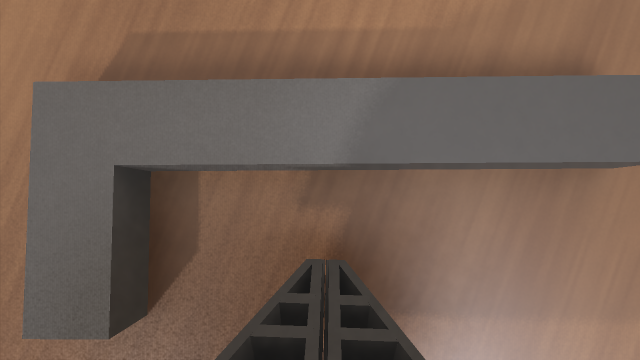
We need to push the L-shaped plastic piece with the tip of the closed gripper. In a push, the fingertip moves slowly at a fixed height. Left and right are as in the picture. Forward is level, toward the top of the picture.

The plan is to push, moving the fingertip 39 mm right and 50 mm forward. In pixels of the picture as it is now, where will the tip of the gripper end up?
[474, 78]

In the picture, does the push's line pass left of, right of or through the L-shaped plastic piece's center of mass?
Right of it

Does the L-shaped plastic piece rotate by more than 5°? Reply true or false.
true
